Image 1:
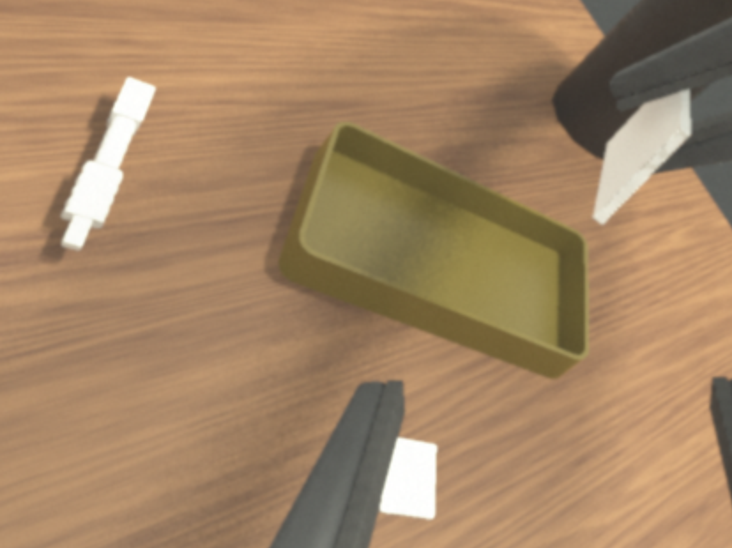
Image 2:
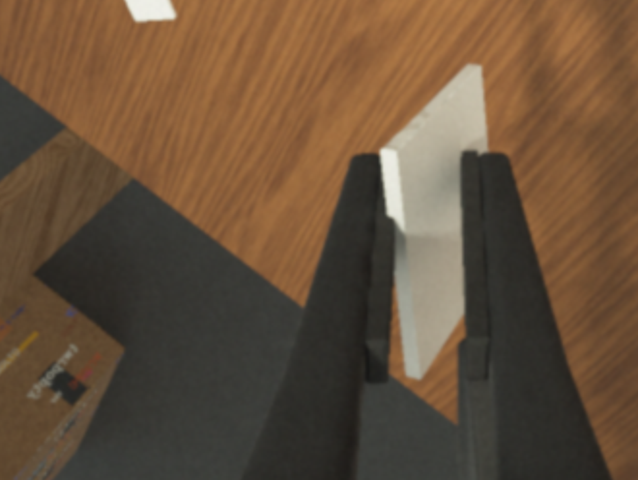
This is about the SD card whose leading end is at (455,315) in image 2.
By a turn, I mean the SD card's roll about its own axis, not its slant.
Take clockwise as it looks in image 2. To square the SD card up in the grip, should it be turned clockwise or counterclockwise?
counterclockwise
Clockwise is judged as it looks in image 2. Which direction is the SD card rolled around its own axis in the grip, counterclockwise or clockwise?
clockwise
